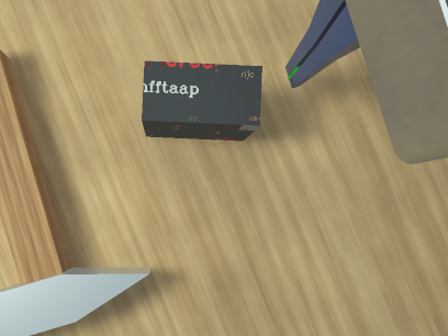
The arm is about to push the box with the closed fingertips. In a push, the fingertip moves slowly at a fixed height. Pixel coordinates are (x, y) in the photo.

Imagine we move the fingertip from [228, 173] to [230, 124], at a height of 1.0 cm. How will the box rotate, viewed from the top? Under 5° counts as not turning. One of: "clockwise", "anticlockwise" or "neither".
anticlockwise
